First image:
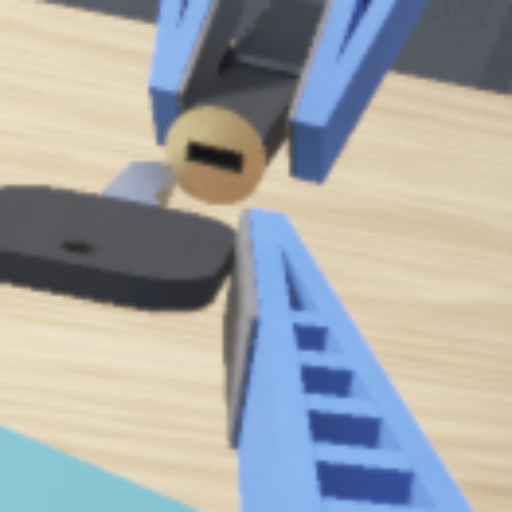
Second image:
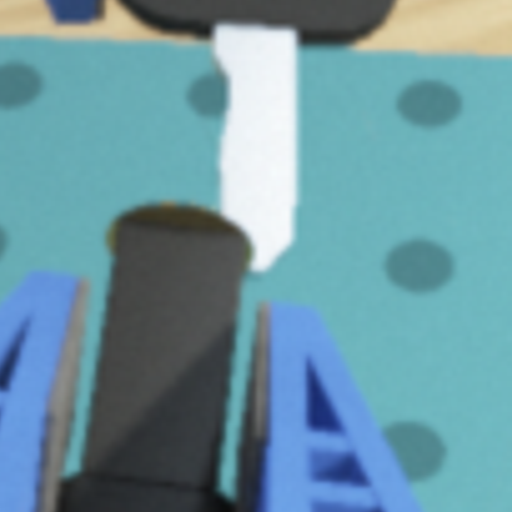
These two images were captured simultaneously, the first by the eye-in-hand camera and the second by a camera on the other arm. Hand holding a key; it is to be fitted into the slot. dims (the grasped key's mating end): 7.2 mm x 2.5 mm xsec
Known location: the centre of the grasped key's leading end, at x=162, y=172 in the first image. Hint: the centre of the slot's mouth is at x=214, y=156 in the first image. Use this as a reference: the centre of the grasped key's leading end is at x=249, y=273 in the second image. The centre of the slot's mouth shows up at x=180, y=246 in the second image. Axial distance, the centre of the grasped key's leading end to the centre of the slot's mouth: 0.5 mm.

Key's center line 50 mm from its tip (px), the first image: x=68, y=274
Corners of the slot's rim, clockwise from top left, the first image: x=187, y=139, x=245, y=153, x=242, y=174, x=184, y=160
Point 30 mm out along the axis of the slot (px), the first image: x=139, y=254
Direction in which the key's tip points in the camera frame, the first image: [0.14, -0.23, 0.96]
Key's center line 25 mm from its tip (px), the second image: x=254, y=23
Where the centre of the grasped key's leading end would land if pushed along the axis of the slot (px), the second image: x=248, y=278
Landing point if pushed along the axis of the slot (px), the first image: x=164, y=170
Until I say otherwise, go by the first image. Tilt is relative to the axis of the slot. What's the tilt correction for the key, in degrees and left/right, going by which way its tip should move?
7° right
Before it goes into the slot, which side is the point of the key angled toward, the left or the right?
It's angled toward the left.
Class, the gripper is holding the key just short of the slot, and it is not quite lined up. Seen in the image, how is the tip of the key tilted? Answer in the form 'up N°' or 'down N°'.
down 10°
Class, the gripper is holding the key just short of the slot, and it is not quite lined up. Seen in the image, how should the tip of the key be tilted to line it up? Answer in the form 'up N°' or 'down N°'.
up 10°
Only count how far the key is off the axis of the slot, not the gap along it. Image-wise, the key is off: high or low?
Low
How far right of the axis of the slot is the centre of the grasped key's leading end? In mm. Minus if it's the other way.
-6.7
